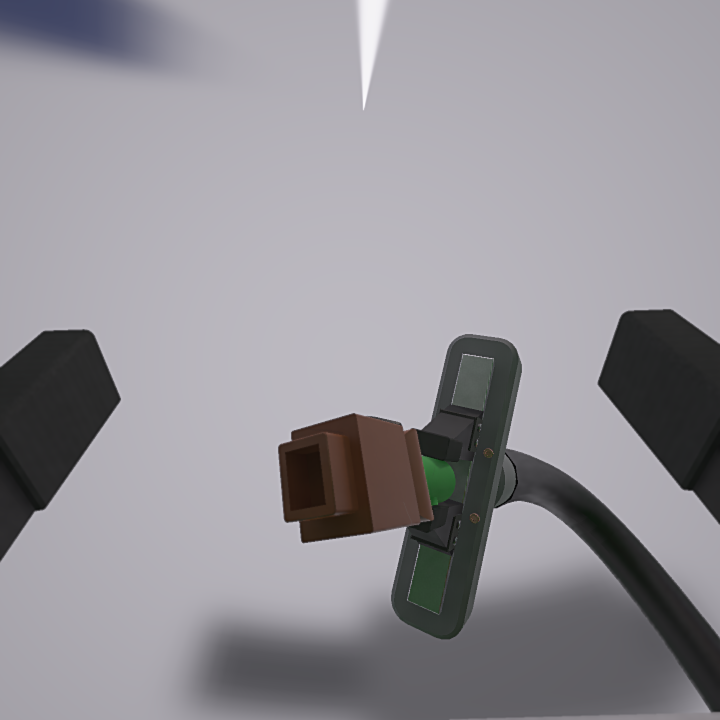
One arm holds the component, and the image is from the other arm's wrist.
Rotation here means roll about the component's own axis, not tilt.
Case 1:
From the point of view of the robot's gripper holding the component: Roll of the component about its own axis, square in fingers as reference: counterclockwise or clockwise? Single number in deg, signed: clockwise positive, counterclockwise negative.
26
